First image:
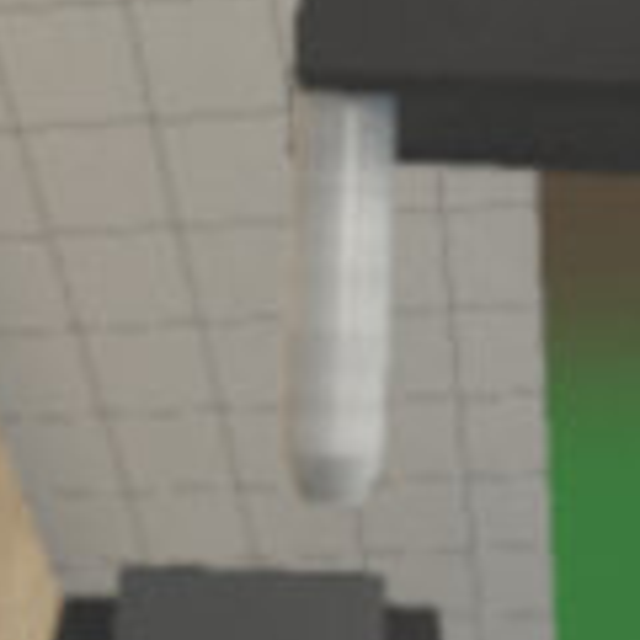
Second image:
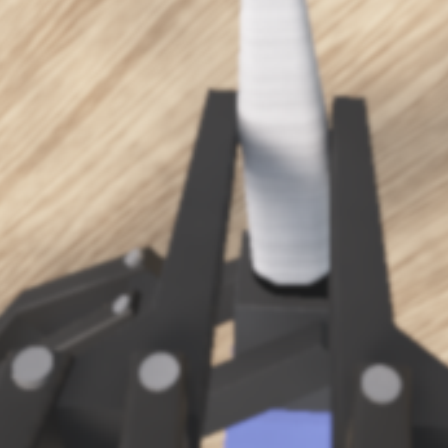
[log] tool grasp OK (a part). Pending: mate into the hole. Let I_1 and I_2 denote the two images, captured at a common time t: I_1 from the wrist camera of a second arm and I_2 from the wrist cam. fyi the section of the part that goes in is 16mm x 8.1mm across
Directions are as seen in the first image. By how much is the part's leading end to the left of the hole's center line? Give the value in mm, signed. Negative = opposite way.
-6.2
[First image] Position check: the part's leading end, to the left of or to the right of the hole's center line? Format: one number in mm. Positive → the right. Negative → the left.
+6.2
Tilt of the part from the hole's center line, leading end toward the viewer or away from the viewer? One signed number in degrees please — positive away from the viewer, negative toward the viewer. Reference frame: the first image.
+5.7
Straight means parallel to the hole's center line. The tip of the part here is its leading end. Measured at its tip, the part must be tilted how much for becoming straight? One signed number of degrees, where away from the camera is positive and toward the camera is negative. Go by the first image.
-5.7°
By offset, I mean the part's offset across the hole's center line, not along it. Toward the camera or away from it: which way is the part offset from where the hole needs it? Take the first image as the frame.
Toward
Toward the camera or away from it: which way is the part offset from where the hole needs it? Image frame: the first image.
Toward
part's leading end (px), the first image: (328, 500)
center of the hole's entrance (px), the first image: (252, 568)
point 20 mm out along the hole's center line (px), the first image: (261, 334)
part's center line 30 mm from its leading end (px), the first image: (341, 140)
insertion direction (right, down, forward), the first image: [-0.03, 1.00, -0.08]
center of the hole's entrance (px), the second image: (305, 268)
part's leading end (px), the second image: (294, 273)
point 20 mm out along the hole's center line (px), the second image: (310, 202)
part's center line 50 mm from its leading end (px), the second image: (279, 78)
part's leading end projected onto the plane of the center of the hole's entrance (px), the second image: (293, 292)
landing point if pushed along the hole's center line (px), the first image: (326, 571)
